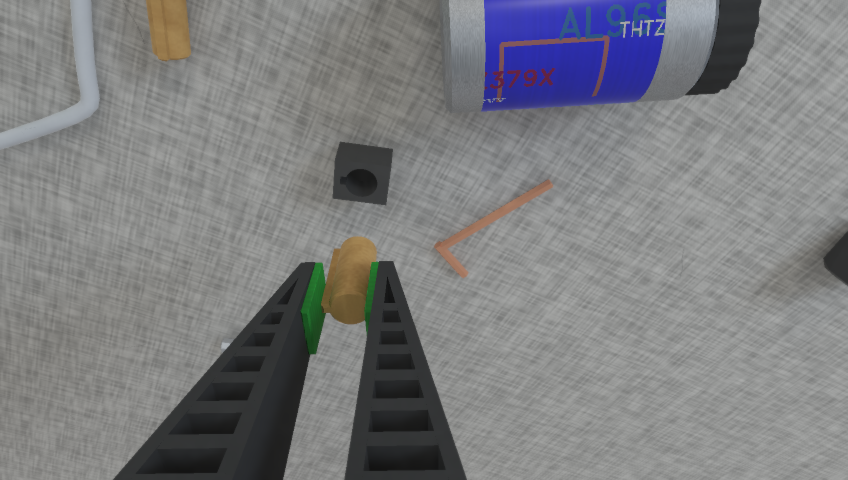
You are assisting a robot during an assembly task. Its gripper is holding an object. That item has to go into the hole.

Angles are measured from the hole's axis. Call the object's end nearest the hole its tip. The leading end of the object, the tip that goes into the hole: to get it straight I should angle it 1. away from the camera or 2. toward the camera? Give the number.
2
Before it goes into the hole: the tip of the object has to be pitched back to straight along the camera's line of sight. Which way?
Toward the lens
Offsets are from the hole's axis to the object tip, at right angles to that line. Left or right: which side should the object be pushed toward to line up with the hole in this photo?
left
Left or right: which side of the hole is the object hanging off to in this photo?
right
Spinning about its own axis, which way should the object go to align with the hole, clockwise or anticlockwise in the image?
It should go clockwise.
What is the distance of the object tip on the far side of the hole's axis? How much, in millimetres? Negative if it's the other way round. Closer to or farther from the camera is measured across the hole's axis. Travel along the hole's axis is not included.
+4.3
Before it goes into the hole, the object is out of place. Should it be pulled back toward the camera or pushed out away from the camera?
Pulled back
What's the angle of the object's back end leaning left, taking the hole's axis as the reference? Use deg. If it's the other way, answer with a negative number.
0
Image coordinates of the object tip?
[358, 250]
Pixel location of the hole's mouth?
[361, 183]
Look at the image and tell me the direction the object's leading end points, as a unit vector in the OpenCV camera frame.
[-0.03, -0.50, 0.86]
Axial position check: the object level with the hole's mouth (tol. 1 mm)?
no
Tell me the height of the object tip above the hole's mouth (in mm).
42.1
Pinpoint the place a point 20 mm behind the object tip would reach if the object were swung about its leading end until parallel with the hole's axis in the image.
[353, 286]
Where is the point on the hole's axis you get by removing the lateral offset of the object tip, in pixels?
[350, 240]
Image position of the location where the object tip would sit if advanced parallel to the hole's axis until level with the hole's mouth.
[367, 192]
